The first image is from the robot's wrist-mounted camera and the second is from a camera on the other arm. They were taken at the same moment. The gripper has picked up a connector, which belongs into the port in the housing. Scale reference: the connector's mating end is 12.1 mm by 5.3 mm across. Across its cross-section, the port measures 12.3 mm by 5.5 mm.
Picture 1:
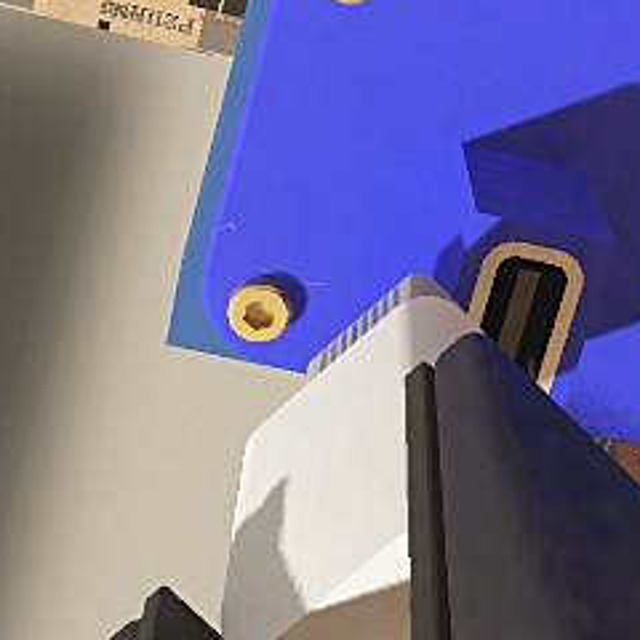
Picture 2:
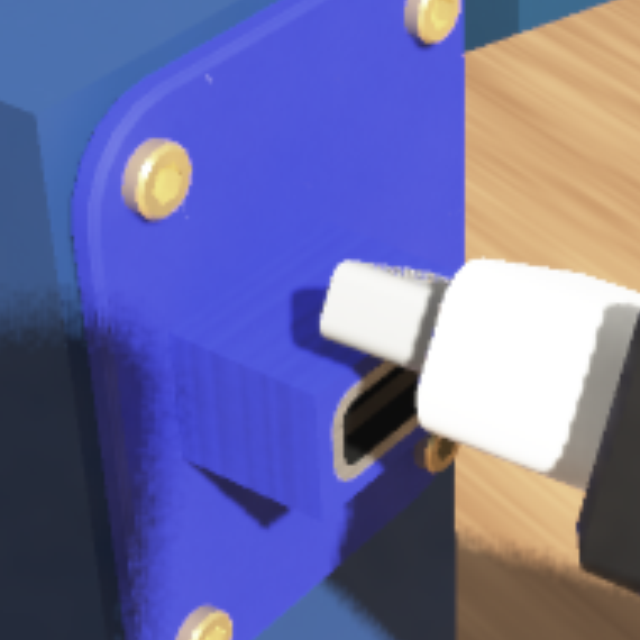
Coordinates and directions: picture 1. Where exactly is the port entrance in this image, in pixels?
(514, 333)

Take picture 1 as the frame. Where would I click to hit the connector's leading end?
(384, 339)

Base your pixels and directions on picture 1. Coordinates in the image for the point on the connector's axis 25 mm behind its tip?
(384, 563)

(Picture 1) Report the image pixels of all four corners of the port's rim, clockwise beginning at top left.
(501, 252), (572, 268), (527, 413), (457, 398)

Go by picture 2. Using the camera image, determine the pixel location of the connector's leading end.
(375, 302)

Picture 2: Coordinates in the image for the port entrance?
(397, 397)

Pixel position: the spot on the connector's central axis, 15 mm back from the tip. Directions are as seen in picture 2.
(563, 370)

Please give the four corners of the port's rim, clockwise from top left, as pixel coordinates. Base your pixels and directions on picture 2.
(341, 408), (448, 324), (448, 386), (344, 472)

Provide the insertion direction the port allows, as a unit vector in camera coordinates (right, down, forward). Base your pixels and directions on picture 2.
[-0.83, -0.35, 0.43]

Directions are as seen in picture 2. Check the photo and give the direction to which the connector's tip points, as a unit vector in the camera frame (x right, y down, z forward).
[-0.83, -0.32, 0.46]

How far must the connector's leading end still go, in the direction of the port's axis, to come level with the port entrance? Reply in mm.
0.4 mm

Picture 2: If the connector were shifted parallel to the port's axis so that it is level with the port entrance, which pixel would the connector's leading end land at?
(371, 301)

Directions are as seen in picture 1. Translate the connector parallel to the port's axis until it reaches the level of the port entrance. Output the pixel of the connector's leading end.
(384, 337)

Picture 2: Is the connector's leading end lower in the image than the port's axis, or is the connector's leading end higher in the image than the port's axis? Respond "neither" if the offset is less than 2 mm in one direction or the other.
higher

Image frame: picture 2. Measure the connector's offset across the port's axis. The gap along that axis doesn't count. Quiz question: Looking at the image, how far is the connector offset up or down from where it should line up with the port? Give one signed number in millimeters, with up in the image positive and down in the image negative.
+5.4 mm

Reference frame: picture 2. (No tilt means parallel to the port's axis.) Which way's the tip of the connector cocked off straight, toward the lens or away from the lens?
Away

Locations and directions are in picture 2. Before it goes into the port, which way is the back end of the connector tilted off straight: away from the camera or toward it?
The back end is tilted 2° toward the camera.

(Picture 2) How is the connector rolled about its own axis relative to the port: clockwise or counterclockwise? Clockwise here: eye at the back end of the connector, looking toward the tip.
clockwise

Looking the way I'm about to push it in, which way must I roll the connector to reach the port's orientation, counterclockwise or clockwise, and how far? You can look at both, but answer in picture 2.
Counterclockwise, 32°.

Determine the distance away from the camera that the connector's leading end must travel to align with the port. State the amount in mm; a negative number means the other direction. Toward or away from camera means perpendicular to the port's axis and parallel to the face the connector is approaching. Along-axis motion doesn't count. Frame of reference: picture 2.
8.2

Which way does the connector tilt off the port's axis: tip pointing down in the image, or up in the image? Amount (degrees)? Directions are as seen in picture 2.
down, 2 degrees

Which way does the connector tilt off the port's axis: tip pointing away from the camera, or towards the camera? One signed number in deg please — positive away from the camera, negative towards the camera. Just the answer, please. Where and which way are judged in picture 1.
1

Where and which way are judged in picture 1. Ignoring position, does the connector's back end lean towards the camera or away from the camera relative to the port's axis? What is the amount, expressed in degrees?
towards, 1 degree

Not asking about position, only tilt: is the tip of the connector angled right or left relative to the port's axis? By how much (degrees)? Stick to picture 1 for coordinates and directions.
right, 2 degrees
